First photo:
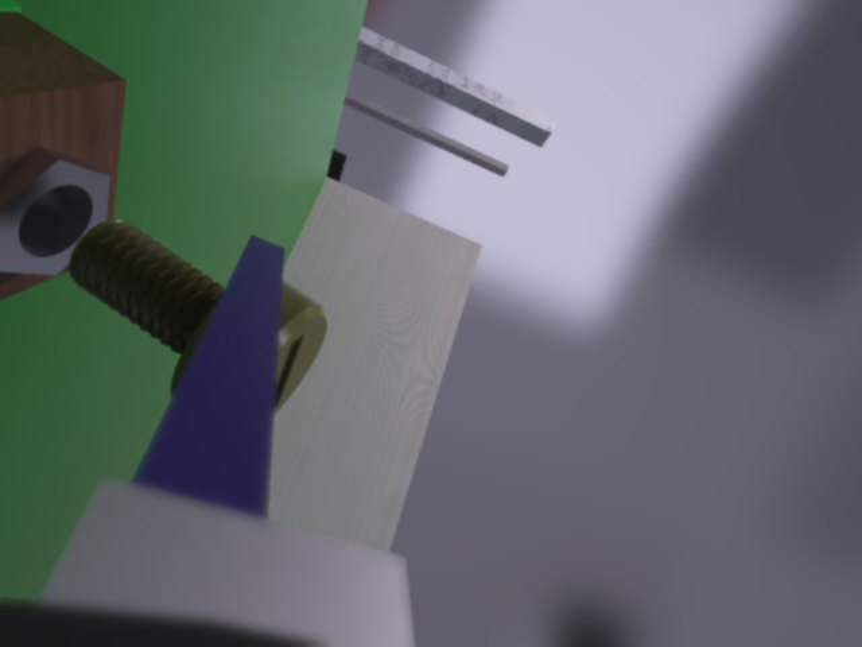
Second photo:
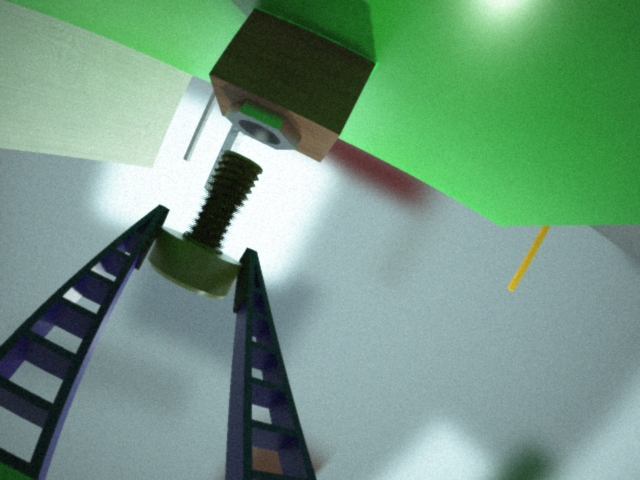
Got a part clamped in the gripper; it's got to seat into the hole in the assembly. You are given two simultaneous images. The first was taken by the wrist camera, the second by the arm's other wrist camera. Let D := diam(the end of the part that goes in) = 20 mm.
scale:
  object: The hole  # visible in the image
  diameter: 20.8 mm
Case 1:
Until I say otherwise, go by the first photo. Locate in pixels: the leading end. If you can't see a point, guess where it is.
(101,251)
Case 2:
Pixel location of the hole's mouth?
(57,221)
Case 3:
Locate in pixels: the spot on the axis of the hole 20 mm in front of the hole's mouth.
(119,263)
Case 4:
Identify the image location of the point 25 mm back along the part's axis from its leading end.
(180,305)
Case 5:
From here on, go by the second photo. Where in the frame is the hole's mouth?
(259,132)
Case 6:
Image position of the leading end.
(244,160)
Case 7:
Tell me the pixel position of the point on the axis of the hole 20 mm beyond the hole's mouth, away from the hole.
(237,172)
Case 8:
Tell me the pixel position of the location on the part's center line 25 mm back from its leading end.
(217,212)
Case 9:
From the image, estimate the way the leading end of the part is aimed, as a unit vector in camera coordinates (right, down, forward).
[0.43, -0.90, 0.08]
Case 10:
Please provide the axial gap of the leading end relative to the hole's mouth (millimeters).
14.1 mm
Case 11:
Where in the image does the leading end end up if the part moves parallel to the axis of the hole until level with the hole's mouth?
(259,132)
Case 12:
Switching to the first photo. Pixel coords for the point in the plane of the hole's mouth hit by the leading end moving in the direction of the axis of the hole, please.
(57,222)
